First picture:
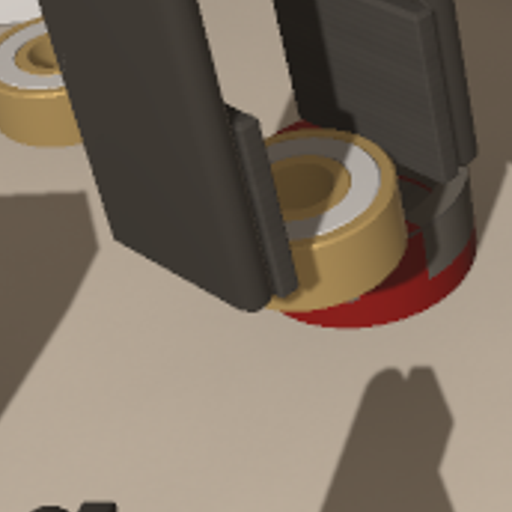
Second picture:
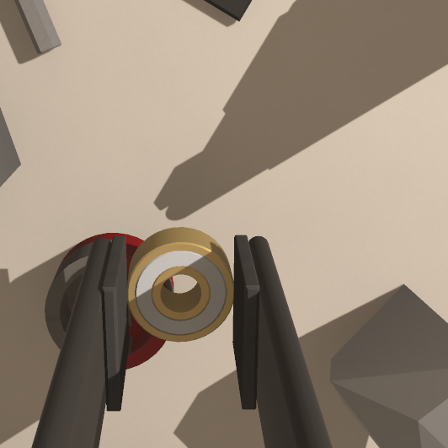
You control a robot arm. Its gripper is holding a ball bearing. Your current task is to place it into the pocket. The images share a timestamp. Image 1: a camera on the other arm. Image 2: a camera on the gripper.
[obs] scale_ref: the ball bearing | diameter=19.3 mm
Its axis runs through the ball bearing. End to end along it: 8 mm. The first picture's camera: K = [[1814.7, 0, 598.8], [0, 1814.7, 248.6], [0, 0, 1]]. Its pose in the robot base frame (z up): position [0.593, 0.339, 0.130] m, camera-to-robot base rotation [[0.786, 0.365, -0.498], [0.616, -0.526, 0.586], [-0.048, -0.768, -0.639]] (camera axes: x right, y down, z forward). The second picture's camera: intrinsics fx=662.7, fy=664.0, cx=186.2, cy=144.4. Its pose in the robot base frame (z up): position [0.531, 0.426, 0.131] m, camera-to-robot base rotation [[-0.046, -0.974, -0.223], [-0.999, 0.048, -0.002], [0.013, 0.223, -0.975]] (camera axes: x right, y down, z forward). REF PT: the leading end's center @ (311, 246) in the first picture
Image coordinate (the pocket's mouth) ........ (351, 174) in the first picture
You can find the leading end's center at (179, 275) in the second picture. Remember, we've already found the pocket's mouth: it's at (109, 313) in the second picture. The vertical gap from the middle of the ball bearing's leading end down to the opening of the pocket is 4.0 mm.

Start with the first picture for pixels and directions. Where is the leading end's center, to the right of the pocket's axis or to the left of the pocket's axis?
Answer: left

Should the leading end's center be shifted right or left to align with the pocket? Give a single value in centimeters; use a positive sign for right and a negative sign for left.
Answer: 0.5

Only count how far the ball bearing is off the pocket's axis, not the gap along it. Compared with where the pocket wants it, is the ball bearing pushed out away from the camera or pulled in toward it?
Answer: Pulled in

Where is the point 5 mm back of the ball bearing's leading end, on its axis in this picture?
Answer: (303, 208)

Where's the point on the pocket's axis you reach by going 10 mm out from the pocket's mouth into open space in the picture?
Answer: (338, 99)

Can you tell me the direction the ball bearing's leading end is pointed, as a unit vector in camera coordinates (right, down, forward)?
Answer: [0.07, 0.76, 0.65]

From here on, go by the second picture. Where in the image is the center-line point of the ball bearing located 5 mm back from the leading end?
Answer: (180, 286)

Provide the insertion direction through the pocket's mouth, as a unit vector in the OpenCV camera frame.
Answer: [-0.01, -0.22, 0.97]

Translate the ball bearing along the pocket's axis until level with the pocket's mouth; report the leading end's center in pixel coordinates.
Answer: (179, 266)

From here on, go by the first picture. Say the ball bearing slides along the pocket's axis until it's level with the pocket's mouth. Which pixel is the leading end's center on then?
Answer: (317, 276)

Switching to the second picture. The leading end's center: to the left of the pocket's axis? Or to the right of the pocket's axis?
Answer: right

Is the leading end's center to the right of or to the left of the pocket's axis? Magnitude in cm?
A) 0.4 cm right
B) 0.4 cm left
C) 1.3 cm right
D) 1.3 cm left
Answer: C
